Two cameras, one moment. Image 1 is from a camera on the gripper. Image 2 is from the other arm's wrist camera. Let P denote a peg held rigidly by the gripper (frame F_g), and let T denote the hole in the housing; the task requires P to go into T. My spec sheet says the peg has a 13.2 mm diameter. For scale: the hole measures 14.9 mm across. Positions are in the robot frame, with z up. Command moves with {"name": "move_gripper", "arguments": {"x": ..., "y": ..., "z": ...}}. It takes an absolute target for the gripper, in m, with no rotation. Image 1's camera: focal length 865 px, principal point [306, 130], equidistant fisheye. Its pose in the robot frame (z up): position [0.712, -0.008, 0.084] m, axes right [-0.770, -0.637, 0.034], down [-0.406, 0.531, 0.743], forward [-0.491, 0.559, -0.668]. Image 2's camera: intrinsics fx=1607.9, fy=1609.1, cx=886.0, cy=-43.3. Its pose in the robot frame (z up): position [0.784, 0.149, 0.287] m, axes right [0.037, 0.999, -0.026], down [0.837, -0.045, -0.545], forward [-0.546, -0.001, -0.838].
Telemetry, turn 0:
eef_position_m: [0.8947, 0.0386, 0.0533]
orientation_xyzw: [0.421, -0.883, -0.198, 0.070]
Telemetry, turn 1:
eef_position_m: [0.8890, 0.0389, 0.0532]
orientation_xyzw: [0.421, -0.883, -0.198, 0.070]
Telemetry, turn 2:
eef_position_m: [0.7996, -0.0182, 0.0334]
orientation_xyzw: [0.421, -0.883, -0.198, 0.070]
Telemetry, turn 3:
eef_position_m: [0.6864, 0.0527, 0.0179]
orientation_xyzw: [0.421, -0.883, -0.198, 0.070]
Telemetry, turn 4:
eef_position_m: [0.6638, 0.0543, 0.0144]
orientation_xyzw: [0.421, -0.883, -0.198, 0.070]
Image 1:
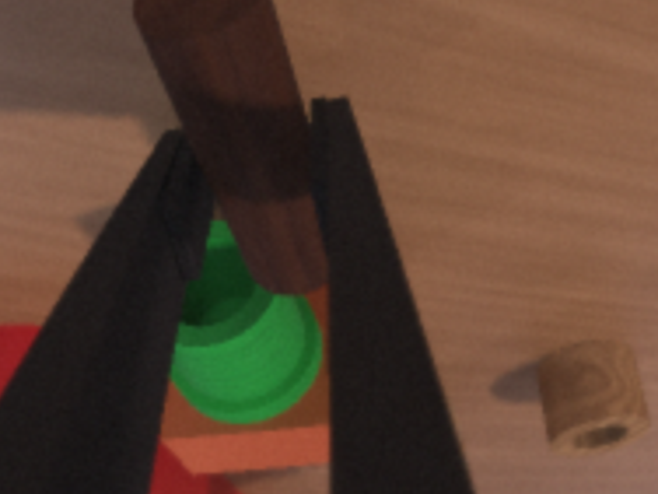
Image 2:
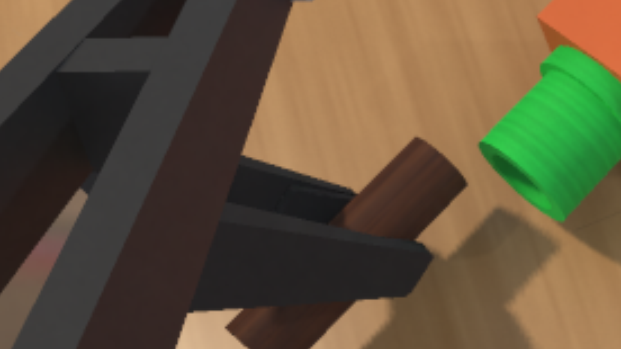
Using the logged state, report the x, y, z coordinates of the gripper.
[0.6638, 0.0543, 0.0144]

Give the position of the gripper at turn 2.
[0.7996, -0.0182, 0.0334]
